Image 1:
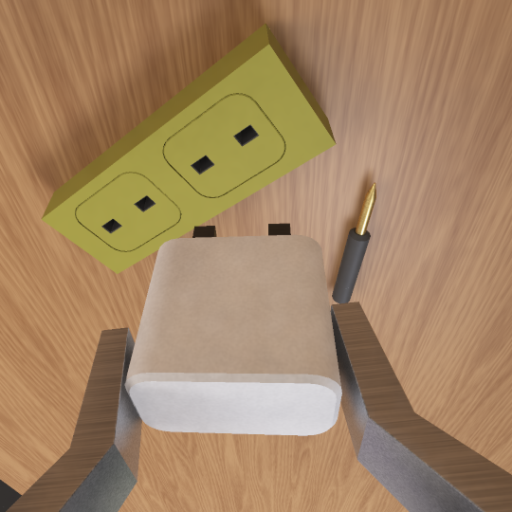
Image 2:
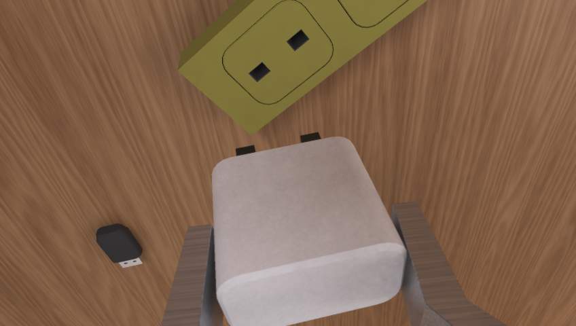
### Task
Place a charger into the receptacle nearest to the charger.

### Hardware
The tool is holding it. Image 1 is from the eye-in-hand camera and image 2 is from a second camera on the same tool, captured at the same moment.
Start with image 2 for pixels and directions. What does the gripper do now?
Tilt the charger's tail end 3 degrees left, pivoting on its tip. Turn it 32 degrees counterclockwise, as seen from its tail end. Shift the charger 7 mm right and 6 mm towards the camera. Then guide it straight in.
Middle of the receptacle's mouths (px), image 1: (223, 150)
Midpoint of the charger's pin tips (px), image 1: (242, 228)
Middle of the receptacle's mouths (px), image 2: (278, 56)
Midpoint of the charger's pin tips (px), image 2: (277, 143)
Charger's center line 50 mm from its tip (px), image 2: (309, 268)
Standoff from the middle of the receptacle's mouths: 54 mm
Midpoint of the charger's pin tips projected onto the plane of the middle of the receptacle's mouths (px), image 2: (265, 72)
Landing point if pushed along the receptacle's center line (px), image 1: (239, 134)
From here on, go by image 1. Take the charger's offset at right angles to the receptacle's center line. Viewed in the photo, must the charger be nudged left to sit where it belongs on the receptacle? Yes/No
Yes
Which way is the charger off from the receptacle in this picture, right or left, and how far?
Right, 6 mm
